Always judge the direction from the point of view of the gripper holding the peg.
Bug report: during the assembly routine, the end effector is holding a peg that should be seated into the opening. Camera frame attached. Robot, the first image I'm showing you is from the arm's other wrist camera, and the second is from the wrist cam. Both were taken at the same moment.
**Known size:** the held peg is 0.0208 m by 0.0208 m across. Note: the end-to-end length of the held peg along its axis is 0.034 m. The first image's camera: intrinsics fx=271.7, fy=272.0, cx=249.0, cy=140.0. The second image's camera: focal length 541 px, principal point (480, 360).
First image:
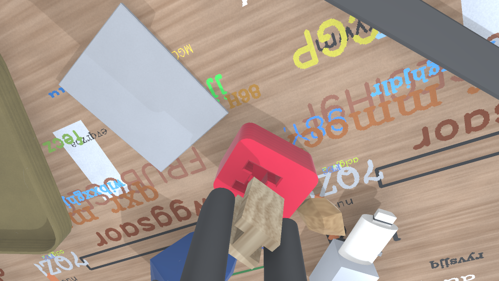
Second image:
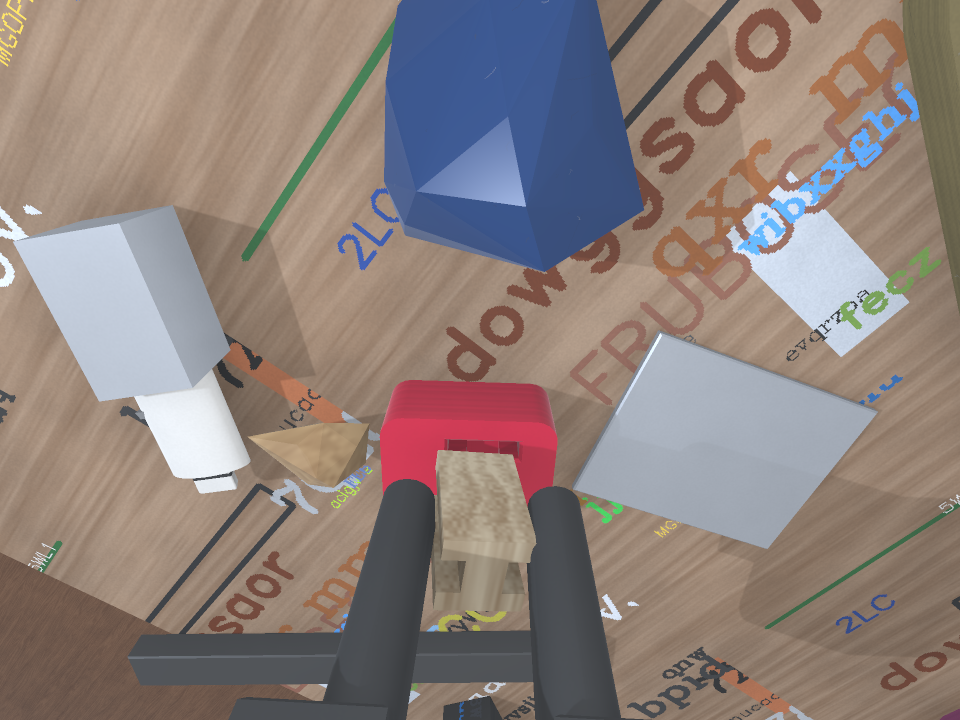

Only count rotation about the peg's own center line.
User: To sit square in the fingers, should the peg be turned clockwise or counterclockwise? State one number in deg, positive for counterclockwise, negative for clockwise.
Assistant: 6.6
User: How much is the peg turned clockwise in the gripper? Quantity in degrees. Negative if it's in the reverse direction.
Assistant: 6.6
